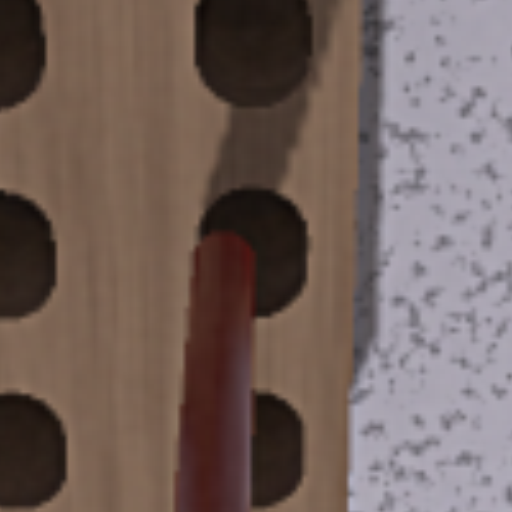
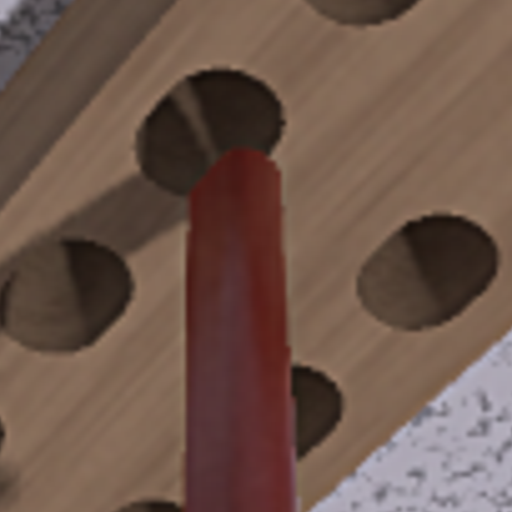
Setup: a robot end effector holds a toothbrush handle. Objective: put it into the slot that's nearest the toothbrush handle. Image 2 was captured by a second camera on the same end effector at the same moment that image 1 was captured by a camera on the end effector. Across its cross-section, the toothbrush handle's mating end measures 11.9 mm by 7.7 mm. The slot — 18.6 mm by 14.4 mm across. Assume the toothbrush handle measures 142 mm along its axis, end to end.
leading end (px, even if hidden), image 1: [223, 262]
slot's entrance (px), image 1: [252, 253]
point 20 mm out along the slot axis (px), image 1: [252, 319]
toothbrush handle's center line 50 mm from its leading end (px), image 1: [215, 453]
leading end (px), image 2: [233, 171]
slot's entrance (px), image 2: [209, 134]
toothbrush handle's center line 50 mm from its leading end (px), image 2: [239, 461]
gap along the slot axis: 3.9 mm
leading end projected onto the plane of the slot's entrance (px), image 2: [233, 153]
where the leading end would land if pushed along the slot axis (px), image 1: [223, 250]
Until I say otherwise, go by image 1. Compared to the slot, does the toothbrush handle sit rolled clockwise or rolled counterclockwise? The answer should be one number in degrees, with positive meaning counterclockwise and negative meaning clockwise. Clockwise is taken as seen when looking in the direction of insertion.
0
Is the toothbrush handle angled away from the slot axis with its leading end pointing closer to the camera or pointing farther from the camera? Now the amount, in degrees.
0°
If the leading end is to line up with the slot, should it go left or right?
right
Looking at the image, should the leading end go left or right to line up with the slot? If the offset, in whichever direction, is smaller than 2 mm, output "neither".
right
